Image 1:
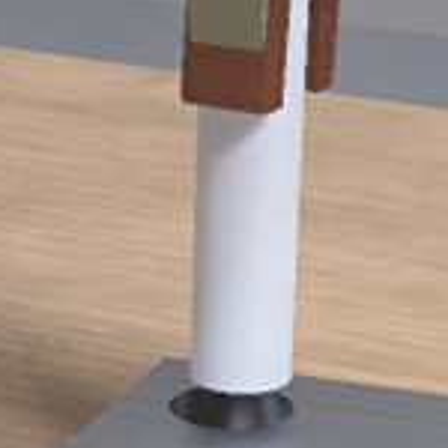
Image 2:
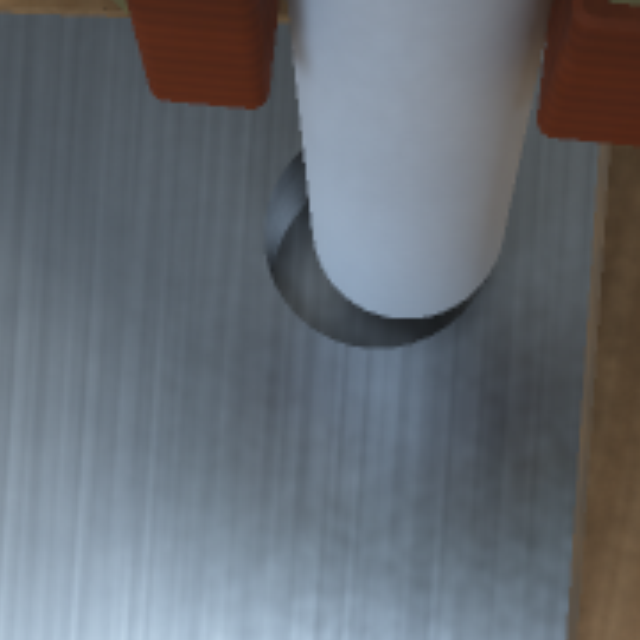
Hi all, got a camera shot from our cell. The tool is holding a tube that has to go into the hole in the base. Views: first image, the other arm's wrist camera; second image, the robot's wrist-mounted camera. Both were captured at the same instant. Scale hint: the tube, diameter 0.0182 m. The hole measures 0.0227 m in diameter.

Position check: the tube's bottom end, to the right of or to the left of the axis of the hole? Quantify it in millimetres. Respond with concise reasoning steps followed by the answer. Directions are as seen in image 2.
Tip at (408, 223), hole at (379, 233)
Gap along the axis ≈ 5.2 mm
Pushed straight in, it lands at (407, 240)
Its miss has a component of 27.9 px right
Scale that way ≈ 10.26 px/mm
Offset = 27.9 / 10.26 = 2.7 mm
Final answer: 2.7 mm right
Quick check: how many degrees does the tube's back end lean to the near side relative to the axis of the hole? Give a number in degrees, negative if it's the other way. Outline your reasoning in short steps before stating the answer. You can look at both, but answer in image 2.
Tip at (408, 223)
30 mm back along its center line: (413, 107)
If it were straight, that would be at (413, 107)
The difference has a component of 0.0 px to the far side
At about 12.52 px/mm, that's 0.0 / 12.52 = 0.0 mm
Its back end leans asin(0.0 / 30) = 0° that way
Final answer: 0
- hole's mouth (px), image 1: (231, 406)
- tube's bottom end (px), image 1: (240, 375)
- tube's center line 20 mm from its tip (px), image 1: (244, 270)
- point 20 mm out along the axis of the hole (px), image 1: (235, 301)
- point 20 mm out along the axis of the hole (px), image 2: (379, 164)
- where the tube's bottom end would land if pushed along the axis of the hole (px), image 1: (239, 401)
